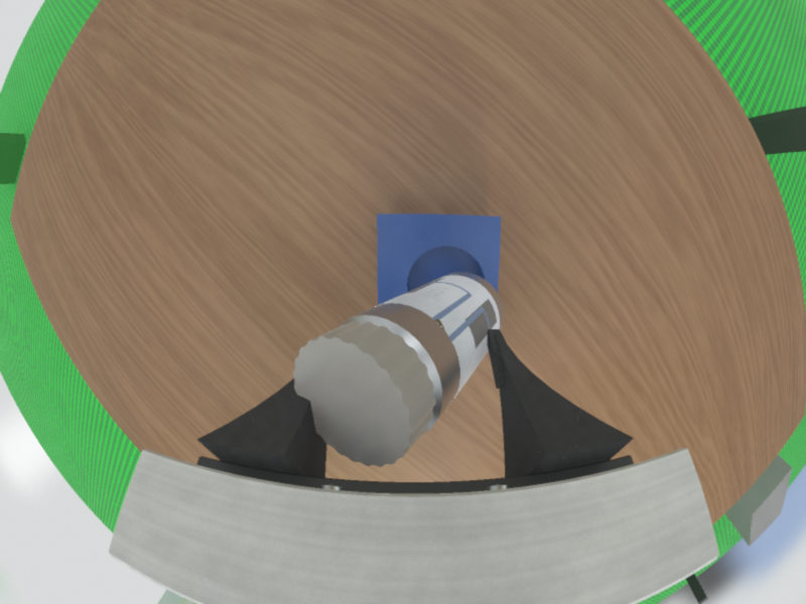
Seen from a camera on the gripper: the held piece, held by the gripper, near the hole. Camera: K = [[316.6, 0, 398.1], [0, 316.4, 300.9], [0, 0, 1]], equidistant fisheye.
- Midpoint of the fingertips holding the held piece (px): (415, 334)
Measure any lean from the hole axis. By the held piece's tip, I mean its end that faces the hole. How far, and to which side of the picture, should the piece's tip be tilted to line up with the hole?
25° to the left
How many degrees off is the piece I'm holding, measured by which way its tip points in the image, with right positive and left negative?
25°
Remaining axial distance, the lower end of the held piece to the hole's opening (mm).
Unclear when looking along the axis: roughly 17 to 34 mm. A side view would settle it.
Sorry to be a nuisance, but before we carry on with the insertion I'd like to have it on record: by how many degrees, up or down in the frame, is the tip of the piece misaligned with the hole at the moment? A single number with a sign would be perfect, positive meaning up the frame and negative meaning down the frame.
+2°
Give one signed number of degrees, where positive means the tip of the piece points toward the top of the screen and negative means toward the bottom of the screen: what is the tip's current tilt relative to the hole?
2
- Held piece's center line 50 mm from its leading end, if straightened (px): (482, 356)
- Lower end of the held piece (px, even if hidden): (464, 312)
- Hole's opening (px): (446, 285)
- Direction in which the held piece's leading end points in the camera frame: [0.50, -0.24, 0.83]
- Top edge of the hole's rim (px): (447, 246)
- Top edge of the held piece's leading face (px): (466, 275)
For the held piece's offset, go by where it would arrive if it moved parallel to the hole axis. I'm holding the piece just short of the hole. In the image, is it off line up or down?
down
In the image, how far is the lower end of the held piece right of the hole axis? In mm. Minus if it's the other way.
7.6
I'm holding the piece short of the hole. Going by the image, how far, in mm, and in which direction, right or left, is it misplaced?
7.6 mm, right
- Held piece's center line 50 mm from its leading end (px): (413, 353)
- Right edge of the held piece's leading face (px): (500, 317)
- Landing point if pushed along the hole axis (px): (460, 301)
